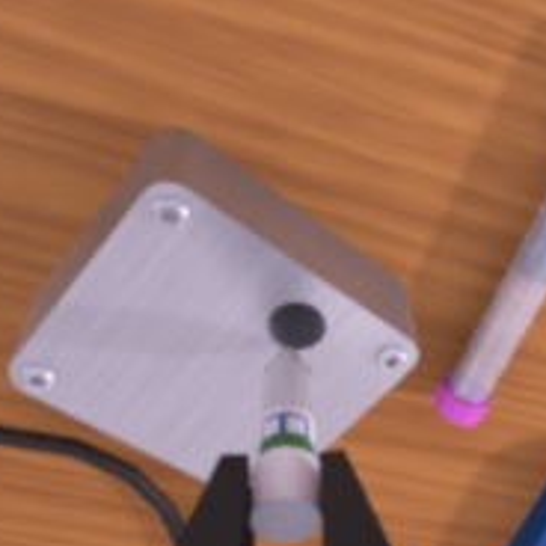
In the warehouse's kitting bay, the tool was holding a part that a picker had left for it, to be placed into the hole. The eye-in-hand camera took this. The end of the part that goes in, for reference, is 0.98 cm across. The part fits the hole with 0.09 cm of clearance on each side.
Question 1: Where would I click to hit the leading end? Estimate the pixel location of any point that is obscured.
(287, 349)
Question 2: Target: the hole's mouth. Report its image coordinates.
(296, 326)
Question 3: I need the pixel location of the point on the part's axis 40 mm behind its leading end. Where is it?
(286, 498)
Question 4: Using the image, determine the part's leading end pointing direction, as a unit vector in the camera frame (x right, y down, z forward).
[-0.10, -0.71, 0.70]
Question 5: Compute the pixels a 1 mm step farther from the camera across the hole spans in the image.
4.2
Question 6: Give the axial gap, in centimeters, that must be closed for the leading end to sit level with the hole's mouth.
0.10 cm
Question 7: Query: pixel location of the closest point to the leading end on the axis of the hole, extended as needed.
(296, 329)
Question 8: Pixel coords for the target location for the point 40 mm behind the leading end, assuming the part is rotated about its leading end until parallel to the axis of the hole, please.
(288, 493)
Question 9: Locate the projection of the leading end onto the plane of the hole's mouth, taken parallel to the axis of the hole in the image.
(287, 346)
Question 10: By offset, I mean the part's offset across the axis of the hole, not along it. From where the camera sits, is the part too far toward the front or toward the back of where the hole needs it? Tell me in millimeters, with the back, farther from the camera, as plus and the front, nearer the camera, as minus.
+4.9 mm
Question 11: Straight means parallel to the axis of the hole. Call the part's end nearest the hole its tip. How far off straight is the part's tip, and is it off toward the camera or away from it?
2°, toward the camera
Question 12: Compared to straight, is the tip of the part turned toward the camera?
Yes
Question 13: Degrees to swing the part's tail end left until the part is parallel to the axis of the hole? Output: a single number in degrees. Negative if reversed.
0
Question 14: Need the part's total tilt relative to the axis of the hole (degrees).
2 deg
